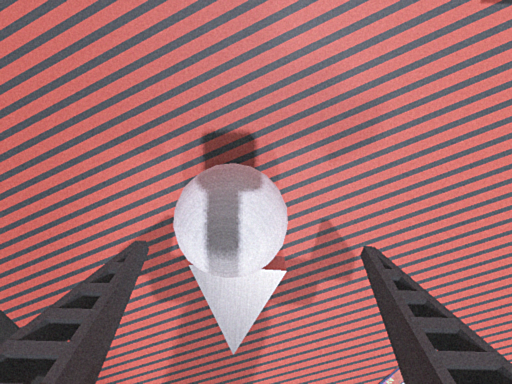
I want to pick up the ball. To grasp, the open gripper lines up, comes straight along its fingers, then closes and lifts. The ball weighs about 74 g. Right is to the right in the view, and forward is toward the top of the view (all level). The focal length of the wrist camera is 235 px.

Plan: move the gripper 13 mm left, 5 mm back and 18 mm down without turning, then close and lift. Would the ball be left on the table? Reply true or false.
false

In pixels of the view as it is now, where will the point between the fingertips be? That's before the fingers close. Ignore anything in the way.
(231, 236)

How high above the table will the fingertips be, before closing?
37 mm

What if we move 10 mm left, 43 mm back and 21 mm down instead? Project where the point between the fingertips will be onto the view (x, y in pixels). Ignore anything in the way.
(239, 287)

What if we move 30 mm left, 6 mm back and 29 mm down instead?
(205, 228)
